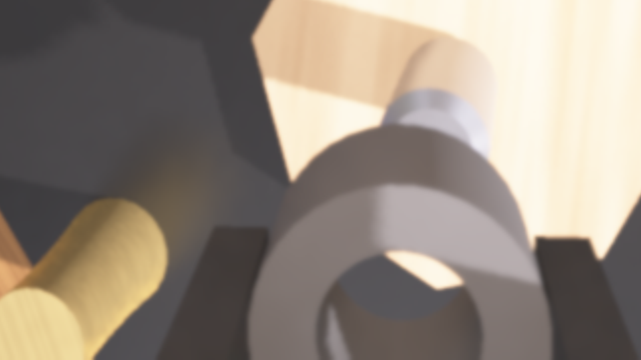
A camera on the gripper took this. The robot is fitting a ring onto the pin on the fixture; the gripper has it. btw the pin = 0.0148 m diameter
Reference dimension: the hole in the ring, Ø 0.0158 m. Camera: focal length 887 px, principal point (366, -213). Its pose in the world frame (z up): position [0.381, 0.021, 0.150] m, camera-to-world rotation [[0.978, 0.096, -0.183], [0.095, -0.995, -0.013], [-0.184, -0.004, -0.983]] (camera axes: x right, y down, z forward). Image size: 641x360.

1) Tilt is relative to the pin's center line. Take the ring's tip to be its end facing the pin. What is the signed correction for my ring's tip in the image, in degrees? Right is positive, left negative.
7.7°

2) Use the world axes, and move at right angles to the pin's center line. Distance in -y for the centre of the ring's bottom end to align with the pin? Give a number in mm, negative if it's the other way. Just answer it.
-5.5

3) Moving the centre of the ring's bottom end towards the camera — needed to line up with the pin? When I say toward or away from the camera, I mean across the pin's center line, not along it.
yes

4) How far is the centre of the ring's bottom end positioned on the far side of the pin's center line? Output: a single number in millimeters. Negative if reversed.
5.6

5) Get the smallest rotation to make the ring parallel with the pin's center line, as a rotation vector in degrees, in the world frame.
[0, -8, 0]

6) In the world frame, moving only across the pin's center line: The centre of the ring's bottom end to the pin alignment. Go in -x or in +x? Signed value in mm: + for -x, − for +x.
-1.2

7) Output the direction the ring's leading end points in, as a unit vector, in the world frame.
[-0.14, 0.00, -0.99]

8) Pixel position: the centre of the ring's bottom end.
(400, 249)

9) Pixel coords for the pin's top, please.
(430, 151)

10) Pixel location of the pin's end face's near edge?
(442, 111)

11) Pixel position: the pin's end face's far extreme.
(419, 191)

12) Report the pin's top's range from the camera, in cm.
12.2 cm

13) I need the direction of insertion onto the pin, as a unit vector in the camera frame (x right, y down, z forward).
[0.18, 0.00, 0.98]

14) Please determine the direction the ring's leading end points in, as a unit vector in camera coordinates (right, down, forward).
[0.05, -0.01, 1.00]

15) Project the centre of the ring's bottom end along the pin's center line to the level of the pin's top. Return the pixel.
(416, 192)

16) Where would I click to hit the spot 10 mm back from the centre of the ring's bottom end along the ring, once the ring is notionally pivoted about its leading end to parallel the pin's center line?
(385, 300)

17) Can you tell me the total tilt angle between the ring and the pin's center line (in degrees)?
7.9
